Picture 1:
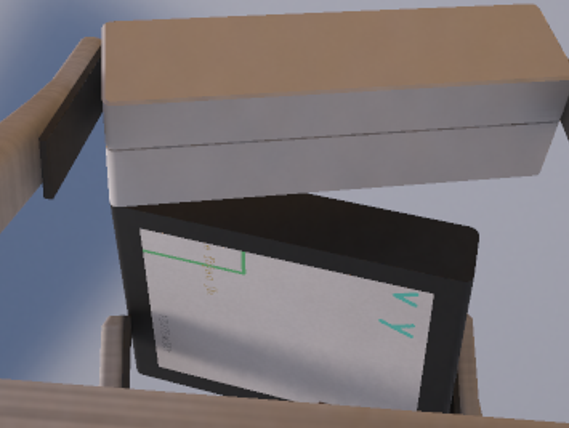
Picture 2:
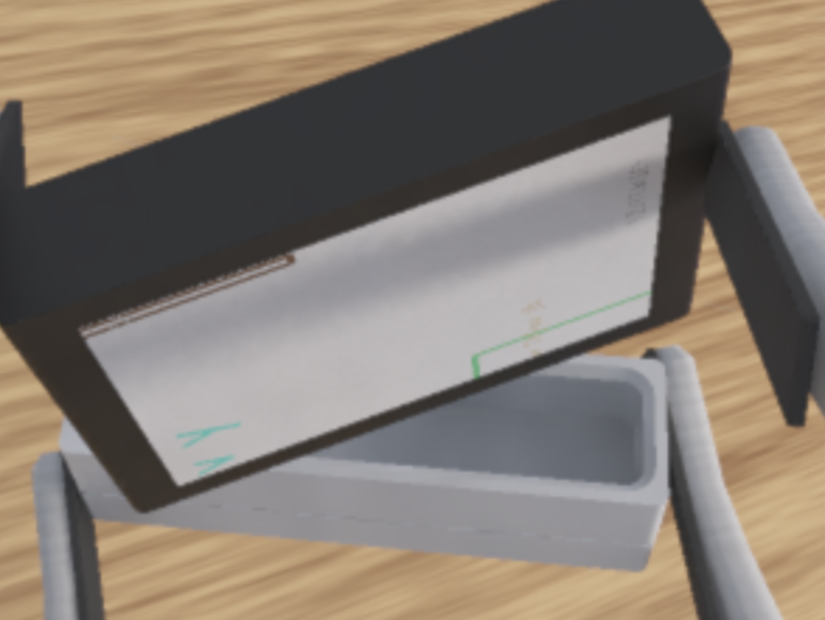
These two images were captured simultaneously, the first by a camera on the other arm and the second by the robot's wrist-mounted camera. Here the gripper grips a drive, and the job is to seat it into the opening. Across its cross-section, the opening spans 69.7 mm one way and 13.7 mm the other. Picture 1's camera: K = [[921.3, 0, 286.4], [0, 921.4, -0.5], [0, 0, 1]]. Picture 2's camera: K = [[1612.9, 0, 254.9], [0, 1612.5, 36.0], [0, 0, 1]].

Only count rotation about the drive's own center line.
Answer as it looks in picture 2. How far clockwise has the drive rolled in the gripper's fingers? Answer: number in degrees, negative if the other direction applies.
-21.0

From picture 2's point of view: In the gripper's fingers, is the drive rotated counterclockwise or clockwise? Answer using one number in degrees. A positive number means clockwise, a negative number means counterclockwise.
-21.0

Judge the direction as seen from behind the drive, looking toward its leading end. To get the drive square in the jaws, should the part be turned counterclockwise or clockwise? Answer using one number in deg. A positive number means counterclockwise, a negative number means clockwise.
-21.0
